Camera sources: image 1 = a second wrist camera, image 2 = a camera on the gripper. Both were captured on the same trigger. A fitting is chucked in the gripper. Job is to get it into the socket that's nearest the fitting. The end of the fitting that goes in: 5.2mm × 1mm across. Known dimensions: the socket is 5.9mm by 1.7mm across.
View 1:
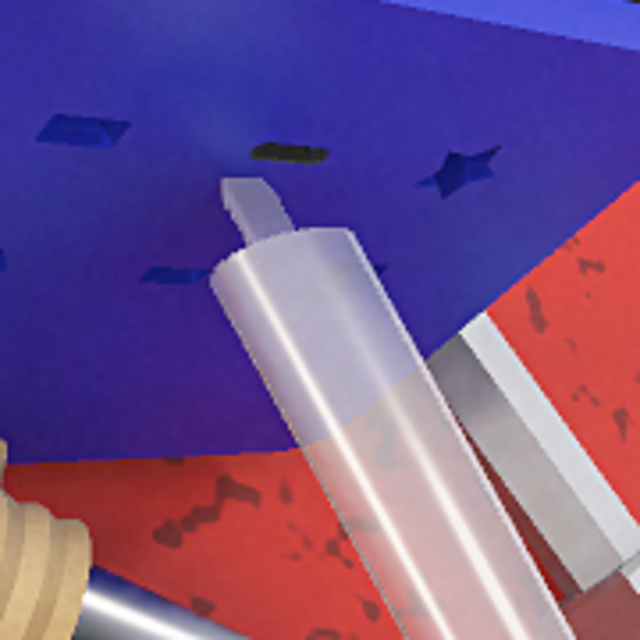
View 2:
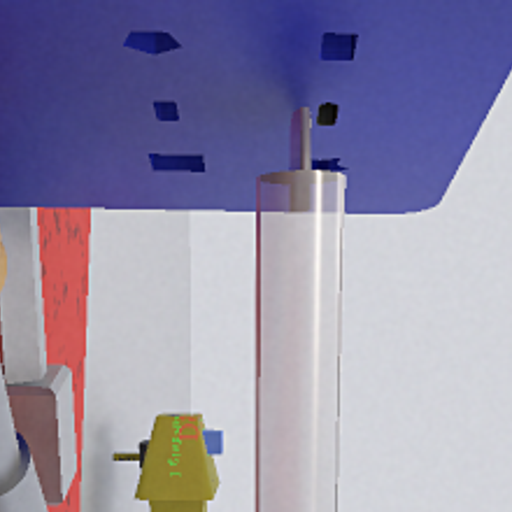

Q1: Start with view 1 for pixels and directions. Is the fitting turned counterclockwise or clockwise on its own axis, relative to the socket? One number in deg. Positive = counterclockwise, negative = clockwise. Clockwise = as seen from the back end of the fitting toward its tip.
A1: -11
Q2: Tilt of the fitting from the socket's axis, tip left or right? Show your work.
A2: Tip at (240, 180)
30 mm back along its center line: (463, 586)
If it were straight, that would be at (400, 602)
The difference has a component of 64.9 px right
At about 15.71 px/mm, that's 64.9 / 15.71 = 4.1 mm
Its back end leans asin(4.1 / 30) = 8° that way, so its tip points left
So: Left
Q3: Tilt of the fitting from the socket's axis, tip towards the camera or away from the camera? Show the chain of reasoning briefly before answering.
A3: If it were straight, the fitting would be seen about 62° from end-on
It's seen about 70° from end-on
Its back end leans 70 - 62 = 8° away from the camera, so its tip points towards the camera
So: Towards
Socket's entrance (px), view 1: (290, 153)
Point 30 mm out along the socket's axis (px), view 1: (451, 574)
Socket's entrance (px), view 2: (327, 114)
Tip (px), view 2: (300, 110)
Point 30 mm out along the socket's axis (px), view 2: (325, 434)
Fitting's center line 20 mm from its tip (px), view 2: (298, 332)
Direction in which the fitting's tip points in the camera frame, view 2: [0.01, -0.98, -0.21]
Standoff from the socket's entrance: 0.5 mm
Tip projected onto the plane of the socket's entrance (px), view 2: (300, 104)
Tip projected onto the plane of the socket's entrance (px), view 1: (238, 173)
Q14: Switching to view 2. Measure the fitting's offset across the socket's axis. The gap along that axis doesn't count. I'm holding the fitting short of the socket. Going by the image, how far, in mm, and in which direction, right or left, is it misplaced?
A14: 2.5 mm, left
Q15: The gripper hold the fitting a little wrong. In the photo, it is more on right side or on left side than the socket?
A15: Left side
